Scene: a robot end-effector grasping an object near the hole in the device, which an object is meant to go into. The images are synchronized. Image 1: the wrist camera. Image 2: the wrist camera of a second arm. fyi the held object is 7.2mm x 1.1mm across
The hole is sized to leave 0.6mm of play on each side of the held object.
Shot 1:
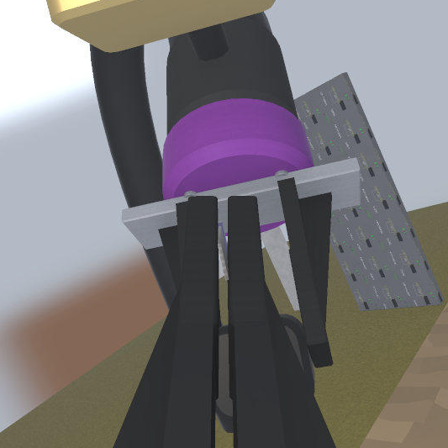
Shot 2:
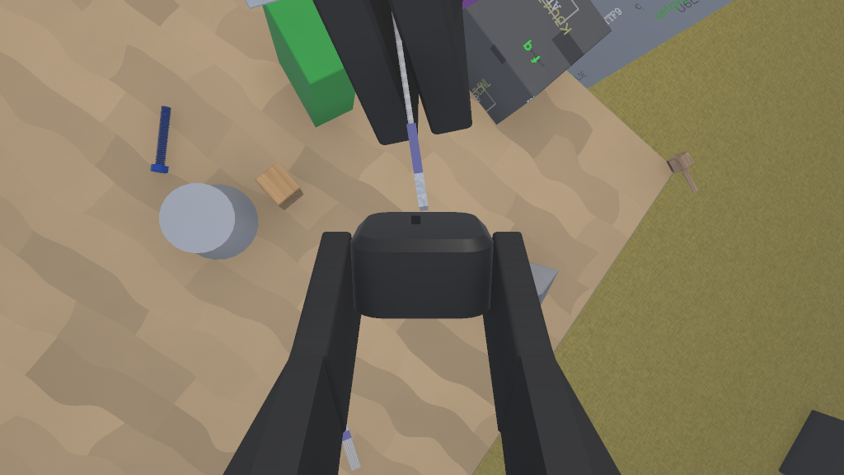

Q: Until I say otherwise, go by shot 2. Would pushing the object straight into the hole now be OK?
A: Not yet. Swing the object's rear end 8° right and 18° towards the camera, pivoting on its tip. Shift the object 1 mm left and 42 mm away from the camera. Then push it straight in.
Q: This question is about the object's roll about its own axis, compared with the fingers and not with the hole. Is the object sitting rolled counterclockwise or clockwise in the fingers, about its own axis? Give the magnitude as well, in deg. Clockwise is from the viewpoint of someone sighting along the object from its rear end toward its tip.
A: 12° counterclockwise
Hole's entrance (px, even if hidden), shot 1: (264, 386)
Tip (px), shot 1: (222, 233)
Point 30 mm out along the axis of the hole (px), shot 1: (248, 419)
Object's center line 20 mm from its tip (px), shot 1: (223, 248)
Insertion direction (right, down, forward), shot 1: [0.17, 0.17, 0.97]
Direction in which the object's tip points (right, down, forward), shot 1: [-0.04, -0.10, 0.99]
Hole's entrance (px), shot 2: (415, 218)
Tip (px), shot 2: (423, 208)
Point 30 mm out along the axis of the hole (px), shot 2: (414, 78)
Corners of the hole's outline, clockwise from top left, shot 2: (410, 214), (420, 214), (420, 223), (409, 223)
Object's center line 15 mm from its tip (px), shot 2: (406, 92)
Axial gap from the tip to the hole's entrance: 12 mm
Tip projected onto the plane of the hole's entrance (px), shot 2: (423, 297)
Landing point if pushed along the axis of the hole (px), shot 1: (231, 238)
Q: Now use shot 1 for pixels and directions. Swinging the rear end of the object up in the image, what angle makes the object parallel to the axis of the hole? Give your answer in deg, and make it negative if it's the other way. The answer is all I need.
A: 16
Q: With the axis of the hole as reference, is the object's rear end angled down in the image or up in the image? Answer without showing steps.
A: Down
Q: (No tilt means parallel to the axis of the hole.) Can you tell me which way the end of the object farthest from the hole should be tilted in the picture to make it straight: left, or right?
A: Left
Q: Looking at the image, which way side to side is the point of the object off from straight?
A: Left
